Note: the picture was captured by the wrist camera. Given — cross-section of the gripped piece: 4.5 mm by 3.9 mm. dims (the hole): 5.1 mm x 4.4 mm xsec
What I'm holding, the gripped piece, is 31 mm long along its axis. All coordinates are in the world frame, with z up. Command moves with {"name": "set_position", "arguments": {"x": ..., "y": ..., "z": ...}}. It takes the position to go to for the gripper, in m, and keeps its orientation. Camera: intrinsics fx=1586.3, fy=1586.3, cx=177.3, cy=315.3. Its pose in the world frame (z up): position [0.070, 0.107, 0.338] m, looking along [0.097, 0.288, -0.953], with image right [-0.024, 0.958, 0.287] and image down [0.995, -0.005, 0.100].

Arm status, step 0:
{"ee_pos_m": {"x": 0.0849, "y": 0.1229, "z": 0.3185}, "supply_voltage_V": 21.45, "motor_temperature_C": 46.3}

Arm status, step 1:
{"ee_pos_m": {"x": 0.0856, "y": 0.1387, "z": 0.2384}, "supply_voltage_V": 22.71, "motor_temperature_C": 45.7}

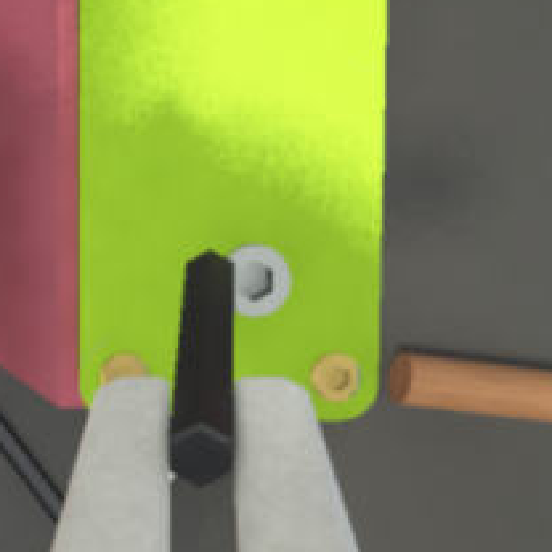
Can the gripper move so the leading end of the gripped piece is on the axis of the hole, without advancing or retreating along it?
{"name": "set_position", "arguments": {"x": 0.0910, "y": 0.1502, "z": 0.2409}}
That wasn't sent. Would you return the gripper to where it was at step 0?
{"name": "set_position", "arguments": {"x": 0.0849, "y": 0.1229, "z": 0.3185}}
